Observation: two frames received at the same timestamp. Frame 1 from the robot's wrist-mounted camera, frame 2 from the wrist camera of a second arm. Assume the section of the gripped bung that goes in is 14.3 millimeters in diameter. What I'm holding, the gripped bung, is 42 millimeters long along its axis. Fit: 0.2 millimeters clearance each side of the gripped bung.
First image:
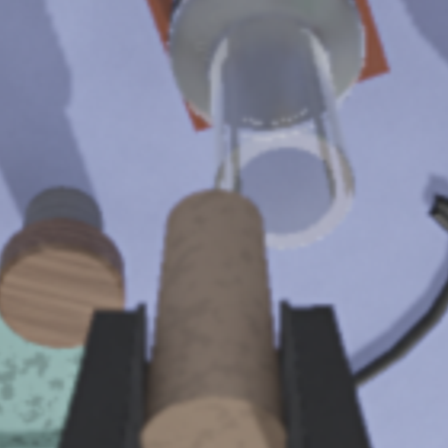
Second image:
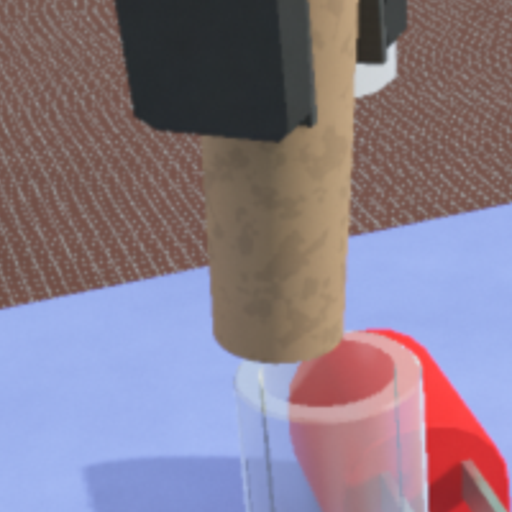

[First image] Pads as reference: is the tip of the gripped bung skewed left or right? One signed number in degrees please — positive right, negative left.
0

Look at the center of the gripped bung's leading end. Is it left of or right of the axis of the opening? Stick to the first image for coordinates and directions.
Left

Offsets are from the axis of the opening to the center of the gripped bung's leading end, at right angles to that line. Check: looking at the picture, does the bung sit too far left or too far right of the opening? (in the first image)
Too far left

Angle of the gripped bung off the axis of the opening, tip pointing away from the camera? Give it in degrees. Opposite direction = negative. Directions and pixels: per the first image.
-4

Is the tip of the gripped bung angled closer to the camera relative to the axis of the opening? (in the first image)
Yes
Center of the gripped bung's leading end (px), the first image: (214, 227)
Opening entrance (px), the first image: (284, 191)
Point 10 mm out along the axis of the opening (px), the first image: (288, 226)
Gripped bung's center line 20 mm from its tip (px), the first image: (214, 319)
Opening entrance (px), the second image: (327, 372)
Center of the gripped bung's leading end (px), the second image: (278, 330)
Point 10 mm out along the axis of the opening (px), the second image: (321, 288)
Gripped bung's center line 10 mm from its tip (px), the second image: (277, 241)
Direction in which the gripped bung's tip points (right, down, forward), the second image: [0.04, 0.87, 0.49]
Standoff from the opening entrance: 10.1 mm
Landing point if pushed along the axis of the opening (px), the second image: (285, 416)
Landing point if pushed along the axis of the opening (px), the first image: (214, 192)

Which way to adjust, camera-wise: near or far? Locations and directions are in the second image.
Far.

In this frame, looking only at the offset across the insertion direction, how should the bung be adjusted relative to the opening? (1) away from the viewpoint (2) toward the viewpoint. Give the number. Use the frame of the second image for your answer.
1
